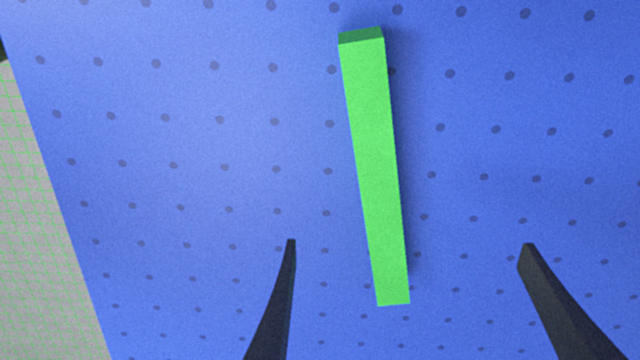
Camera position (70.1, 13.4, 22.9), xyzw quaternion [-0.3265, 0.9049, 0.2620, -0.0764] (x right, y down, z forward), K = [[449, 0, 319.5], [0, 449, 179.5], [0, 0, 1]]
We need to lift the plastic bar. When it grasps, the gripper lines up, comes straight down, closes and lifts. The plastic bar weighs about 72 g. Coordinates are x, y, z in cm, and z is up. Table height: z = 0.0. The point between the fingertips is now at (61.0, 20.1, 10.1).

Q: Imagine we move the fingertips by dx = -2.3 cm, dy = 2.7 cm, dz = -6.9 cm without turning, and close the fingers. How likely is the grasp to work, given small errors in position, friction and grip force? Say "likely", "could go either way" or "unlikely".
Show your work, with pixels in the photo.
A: Open fingertips: (309, 217) and (461, 219)
Their height above the table: 3.1 cm
Way in: clear.
Between the pads: nothing. They close 0.9 cm short of it.
Answer: unlikely
